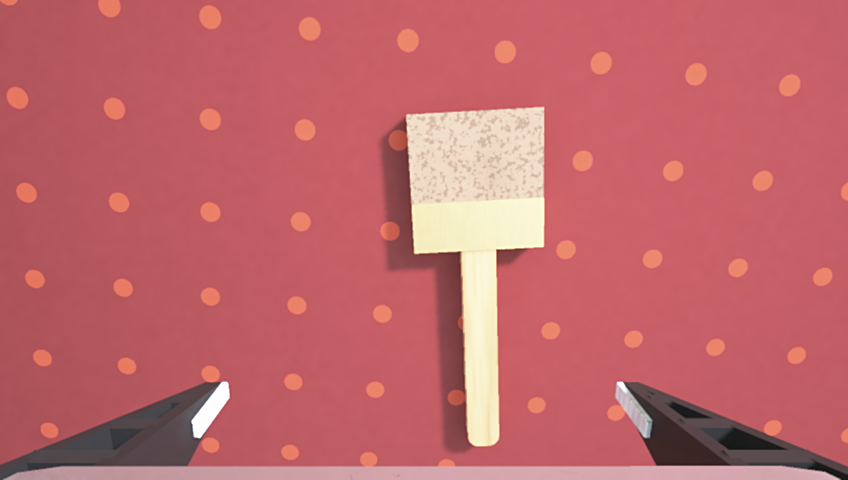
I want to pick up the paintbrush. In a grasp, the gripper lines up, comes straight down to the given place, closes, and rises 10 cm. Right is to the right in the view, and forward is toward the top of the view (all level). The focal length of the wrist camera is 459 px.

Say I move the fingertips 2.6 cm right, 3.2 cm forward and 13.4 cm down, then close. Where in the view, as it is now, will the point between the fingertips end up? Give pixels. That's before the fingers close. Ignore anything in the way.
(471, 192)

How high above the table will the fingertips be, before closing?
0.9 cm

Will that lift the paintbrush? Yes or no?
Yes

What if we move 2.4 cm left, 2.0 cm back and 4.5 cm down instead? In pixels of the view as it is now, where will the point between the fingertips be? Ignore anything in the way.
(355, 369)

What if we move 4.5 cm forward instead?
(422, 216)

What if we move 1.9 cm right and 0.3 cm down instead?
(495, 382)

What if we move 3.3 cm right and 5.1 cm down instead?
(513, 311)

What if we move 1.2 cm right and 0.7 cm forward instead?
(471, 365)

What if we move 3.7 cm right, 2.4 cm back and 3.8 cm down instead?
(529, 391)

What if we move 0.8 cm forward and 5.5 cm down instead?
(422, 286)
